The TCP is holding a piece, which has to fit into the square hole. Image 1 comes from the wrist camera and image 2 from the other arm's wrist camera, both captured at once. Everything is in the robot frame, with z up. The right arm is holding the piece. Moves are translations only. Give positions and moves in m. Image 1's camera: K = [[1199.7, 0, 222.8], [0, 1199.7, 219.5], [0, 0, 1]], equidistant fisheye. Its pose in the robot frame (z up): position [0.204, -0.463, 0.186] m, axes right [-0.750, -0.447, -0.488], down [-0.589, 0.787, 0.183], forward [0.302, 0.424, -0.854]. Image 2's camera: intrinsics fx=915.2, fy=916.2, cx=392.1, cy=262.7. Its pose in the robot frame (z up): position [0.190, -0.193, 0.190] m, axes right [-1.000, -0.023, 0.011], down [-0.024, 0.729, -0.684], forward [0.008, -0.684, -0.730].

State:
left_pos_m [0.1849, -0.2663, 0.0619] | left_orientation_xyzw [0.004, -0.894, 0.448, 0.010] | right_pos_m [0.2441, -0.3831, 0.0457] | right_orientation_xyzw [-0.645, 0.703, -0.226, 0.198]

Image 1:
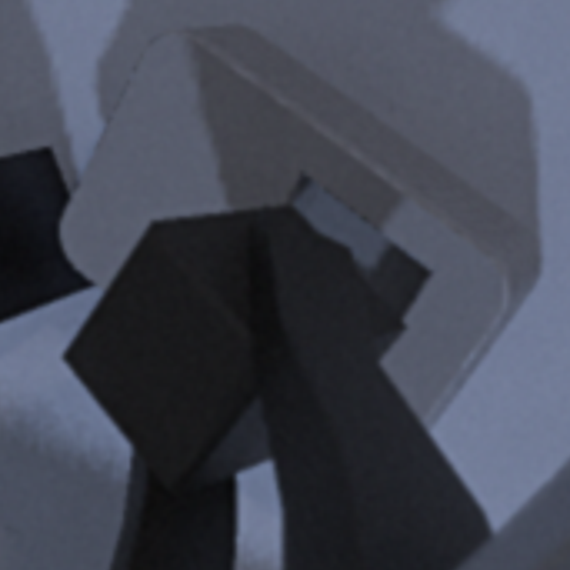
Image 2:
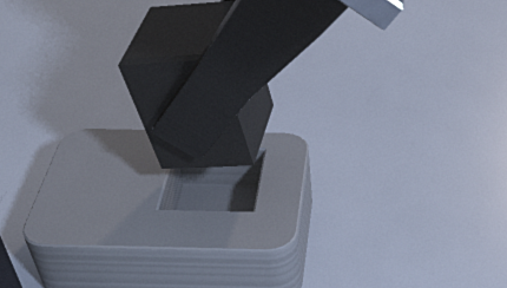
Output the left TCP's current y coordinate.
-0.2663
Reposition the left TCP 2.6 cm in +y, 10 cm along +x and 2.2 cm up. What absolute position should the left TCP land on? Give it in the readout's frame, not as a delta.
[0.2849, -0.2403, 0.0839]
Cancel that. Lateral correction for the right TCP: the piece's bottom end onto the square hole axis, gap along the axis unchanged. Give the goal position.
[0.2479, -0.3832, 0.0457]
